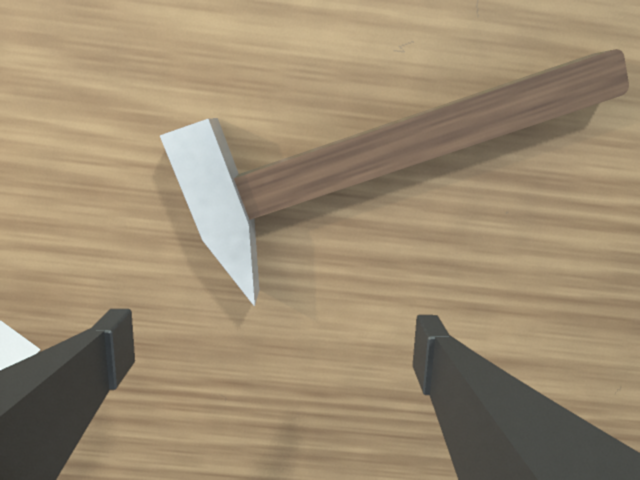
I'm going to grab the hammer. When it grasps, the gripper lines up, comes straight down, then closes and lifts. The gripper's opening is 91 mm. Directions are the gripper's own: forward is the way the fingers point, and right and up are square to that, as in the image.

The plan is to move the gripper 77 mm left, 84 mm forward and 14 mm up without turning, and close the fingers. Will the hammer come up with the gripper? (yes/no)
no

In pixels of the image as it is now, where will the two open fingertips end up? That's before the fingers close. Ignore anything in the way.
[29, 227] and [221, 232]

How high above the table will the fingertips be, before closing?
12 mm
